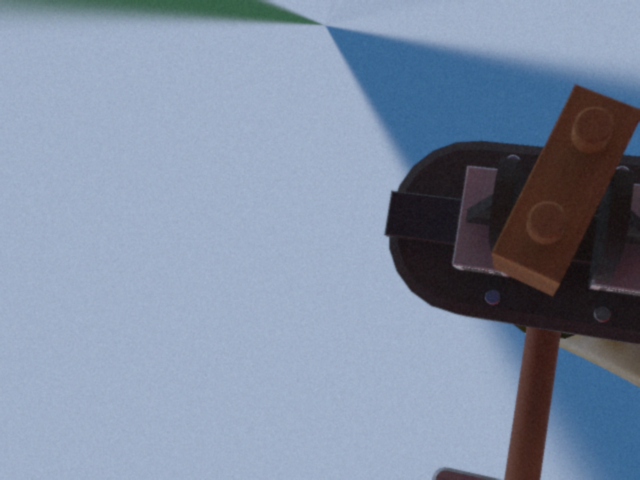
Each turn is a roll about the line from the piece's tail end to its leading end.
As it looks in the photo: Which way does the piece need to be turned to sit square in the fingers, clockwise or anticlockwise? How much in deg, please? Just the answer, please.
Anticlockwise, 17°

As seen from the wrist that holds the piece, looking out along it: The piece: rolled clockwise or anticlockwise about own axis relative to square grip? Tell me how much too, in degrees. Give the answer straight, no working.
Anticlockwise, 17°

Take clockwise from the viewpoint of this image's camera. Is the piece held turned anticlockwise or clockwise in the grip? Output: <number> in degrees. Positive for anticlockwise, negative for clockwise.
-17
